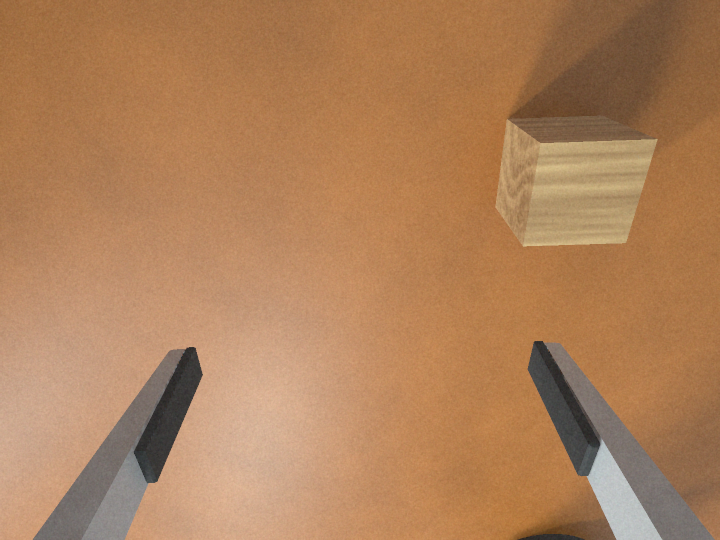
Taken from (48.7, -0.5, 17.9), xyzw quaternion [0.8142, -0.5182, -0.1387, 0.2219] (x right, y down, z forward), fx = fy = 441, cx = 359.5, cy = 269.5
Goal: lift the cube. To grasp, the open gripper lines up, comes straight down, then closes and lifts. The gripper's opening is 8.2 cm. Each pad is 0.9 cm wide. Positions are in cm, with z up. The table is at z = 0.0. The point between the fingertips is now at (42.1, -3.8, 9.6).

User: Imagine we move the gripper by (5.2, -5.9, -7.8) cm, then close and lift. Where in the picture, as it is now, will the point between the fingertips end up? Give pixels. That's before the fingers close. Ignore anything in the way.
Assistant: (562, 171)

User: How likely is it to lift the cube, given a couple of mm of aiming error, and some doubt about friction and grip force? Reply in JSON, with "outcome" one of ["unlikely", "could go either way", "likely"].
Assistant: {"outcome": "likely"}

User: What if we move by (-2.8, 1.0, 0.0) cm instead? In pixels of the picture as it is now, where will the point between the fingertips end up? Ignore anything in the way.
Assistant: (286, 416)

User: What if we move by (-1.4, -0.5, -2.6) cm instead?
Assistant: (358, 338)
